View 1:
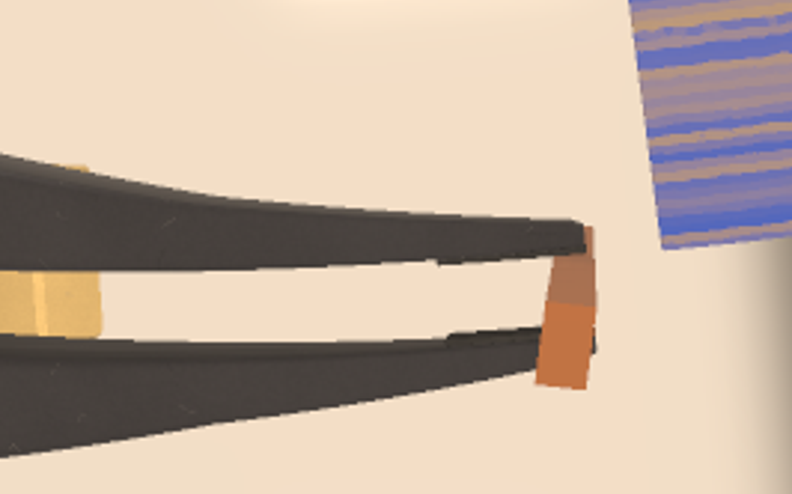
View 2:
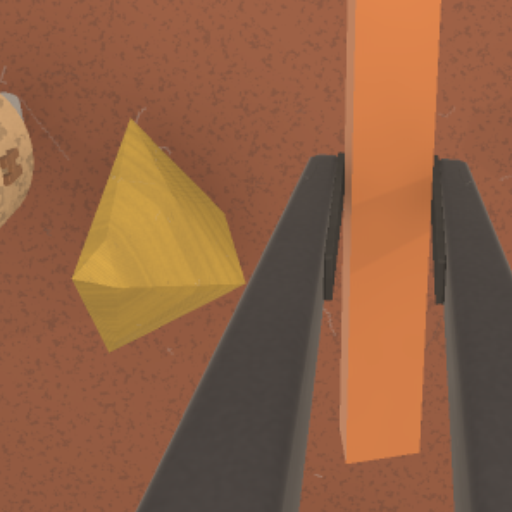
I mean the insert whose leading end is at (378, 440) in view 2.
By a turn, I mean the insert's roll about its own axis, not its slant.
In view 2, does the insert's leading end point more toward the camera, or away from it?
Away
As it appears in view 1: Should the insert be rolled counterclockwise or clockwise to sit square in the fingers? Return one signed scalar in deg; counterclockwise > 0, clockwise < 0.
13
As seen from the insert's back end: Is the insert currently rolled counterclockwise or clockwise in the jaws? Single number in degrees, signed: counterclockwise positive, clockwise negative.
13
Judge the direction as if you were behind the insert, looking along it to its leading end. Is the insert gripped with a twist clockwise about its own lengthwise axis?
No
